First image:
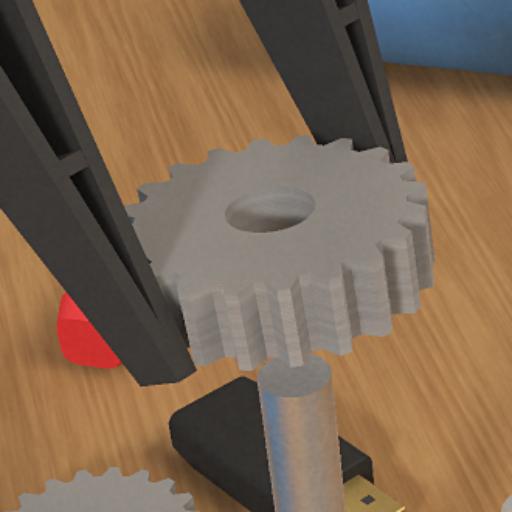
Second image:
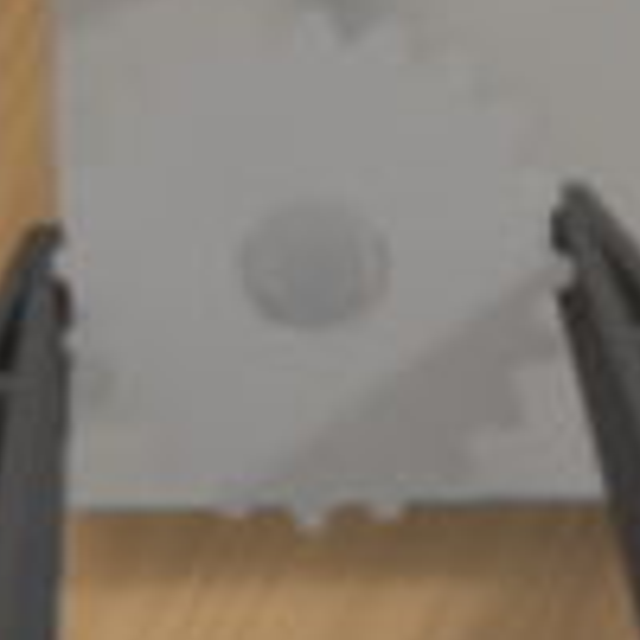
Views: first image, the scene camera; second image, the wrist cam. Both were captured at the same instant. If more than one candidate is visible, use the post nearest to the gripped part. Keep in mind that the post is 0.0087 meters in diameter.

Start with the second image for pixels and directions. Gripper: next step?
Tilt the gripped part's back end 4.1° toward the top of the picture, pivoting on its leading end. Then guide it straight on.

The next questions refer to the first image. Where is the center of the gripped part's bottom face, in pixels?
(283, 283)

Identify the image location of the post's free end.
(294, 374)

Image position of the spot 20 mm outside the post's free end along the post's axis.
(277, 228)

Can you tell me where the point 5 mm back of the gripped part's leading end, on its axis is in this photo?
(276, 244)

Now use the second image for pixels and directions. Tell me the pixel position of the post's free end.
(307, 257)

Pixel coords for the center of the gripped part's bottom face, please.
(309, 257)

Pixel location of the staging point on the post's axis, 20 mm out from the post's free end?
(311, 257)

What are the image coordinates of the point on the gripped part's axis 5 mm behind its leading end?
(311, 263)

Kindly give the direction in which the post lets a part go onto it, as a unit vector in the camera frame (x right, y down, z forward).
[0.03, 0.13, 0.99]

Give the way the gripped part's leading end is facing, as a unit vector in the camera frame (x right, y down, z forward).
[0.03, 0.06, 1.00]

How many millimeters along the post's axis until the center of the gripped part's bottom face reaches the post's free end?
13 mm

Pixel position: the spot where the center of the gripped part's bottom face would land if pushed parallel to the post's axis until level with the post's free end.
(307, 257)

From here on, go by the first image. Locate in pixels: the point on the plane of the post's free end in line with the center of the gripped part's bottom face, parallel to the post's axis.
(294, 374)
